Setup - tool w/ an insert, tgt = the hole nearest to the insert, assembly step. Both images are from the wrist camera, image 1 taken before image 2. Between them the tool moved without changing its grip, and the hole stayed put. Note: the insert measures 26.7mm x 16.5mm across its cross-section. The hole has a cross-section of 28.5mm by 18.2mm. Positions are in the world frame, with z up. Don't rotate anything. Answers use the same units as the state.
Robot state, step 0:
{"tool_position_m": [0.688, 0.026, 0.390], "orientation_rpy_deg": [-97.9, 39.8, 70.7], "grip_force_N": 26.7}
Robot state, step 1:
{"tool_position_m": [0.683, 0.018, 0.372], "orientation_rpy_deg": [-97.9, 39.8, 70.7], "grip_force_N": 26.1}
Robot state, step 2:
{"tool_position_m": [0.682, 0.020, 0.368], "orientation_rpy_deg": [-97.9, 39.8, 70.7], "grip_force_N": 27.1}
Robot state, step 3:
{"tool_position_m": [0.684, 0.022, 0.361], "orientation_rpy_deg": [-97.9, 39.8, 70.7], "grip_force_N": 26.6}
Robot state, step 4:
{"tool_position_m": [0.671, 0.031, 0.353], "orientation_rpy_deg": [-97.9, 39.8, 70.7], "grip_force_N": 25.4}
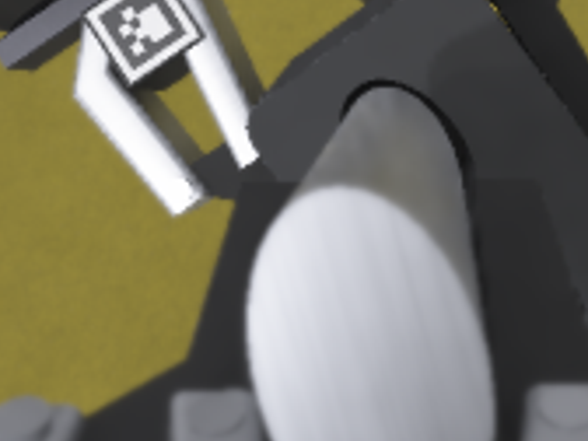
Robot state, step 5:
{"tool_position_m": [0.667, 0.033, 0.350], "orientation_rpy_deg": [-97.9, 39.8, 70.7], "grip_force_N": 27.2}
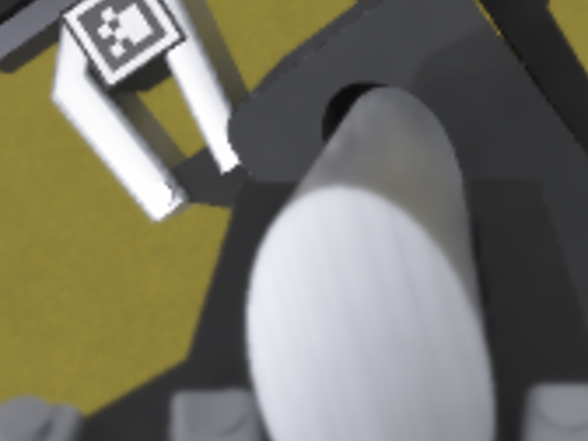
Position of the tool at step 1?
[0.683, 0.018, 0.372]
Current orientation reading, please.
[-97.9, 39.8, 70.7]
